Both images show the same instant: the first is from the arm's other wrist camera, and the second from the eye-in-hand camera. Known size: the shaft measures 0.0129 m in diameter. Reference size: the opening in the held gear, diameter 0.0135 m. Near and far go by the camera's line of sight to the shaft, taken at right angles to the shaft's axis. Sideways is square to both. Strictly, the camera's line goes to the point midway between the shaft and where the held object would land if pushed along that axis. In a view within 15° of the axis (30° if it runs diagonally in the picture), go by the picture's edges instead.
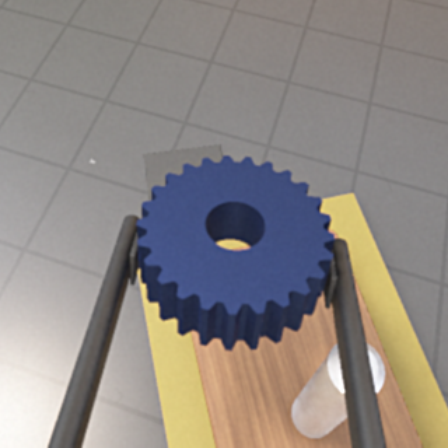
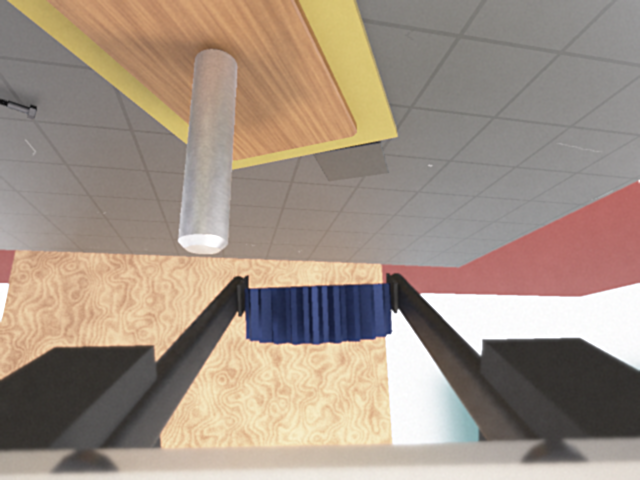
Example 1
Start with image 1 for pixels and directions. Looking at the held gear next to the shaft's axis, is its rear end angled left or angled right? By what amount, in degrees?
left, 6°
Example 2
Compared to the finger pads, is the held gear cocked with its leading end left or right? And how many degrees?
right, 1°
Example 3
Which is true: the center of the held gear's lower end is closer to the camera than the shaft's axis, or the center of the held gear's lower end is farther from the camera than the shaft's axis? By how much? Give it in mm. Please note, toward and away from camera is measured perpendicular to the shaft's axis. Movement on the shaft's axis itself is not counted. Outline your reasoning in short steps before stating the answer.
Image 1: leading end at (231, 263), shaft at (358, 365)
Image 2: leading end at (317, 285), shaft at (202, 249)
Let g be the gap along the axis, d the offset away from image 1's camera, and s the offset to the right in image 1
s ≈ -35.0 mm
In image 1 it looks -4.6 mm out along the axis: 0.34 g + 0.88 d + 0.33 s = -4.6
In image 2 it looks 8.8 mm out along the axis: 0.96 g + 0.29 d - 0.03 s = 8.8
Solving: g = 6.4 mm, d = 5.4 mm
Final answer: farther, 5.4 mm
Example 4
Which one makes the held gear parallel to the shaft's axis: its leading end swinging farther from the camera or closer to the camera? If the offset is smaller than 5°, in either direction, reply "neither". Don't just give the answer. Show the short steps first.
If it were straight, the held gear would be seen about 23° from end-on
It's seen about 35° from end-on
Its rear end leans 35 - 23 = 12° farther from the camera, so its leading end points closer to the camera
Final answer: farther
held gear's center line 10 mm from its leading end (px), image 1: (234, 237)
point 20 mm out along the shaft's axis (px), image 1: (381, 340)
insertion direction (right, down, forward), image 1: [-0.01, 0.60, 0.80]
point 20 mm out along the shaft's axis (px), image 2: (197, 325)
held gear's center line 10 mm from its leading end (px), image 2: (318, 319)
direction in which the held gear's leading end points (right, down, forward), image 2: [-0.04, -0.99, 0.10]
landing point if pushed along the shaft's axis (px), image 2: (317, 264)
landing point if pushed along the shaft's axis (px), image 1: (230, 273)
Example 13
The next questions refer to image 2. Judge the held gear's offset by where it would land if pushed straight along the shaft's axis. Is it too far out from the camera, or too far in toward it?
Too far out from the camera, 13.9 mm.
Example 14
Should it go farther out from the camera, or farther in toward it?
Farther in toward the camera, 13.9 mm.
